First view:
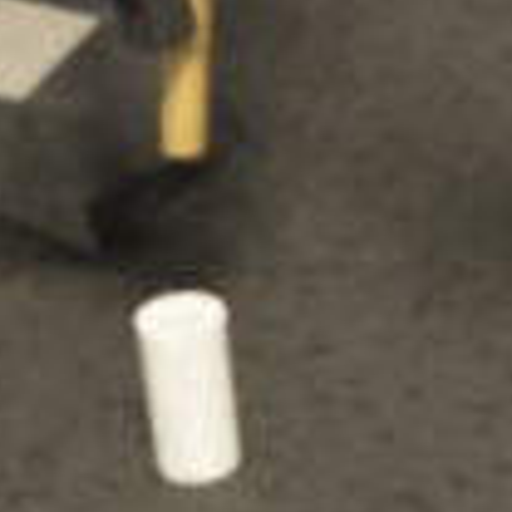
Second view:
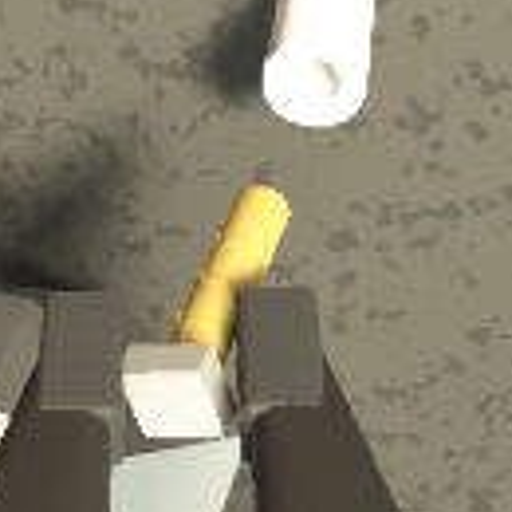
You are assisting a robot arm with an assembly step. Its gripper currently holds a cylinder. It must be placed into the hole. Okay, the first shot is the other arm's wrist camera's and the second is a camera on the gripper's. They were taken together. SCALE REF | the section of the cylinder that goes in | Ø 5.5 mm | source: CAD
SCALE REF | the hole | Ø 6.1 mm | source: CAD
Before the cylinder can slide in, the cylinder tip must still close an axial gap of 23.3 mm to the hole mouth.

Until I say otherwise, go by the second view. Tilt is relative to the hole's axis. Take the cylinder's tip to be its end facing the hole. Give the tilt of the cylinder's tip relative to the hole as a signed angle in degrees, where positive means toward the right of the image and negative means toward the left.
+10°
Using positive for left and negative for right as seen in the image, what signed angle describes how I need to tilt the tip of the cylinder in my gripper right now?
10°
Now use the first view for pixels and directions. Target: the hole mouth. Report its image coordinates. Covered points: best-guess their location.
[180, 316]
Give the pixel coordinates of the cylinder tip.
[183, 149]
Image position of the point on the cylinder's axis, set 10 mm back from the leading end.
[185, 75]
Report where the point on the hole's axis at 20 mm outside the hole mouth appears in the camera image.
[164, 181]
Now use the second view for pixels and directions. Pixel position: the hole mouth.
[314, 83]
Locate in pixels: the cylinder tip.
[262, 208]
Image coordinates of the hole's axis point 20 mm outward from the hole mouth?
[298, 195]
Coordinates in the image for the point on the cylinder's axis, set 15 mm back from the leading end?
[217, 306]
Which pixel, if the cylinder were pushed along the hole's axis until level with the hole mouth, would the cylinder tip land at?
[284, 76]
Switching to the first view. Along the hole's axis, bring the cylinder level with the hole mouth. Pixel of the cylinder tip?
[201, 307]
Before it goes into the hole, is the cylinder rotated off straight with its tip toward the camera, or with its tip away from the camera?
It's rotated with its tip toward the camera.
